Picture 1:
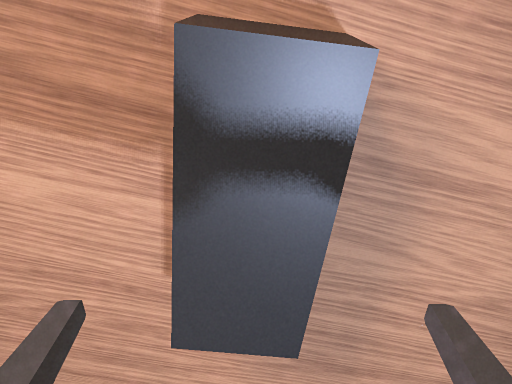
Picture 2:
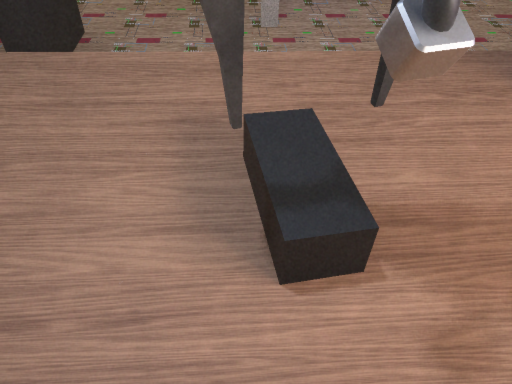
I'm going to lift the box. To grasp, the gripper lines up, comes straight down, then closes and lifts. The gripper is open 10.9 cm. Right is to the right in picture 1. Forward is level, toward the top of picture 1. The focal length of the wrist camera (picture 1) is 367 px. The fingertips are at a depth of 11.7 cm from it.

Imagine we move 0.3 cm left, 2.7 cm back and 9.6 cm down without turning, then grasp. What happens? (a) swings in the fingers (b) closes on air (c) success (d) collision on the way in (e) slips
c

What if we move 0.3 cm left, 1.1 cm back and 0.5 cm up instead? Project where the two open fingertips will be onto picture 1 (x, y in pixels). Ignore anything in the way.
[76, 343] and [415, 347]

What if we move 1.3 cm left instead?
[43, 307] and [385, 311]
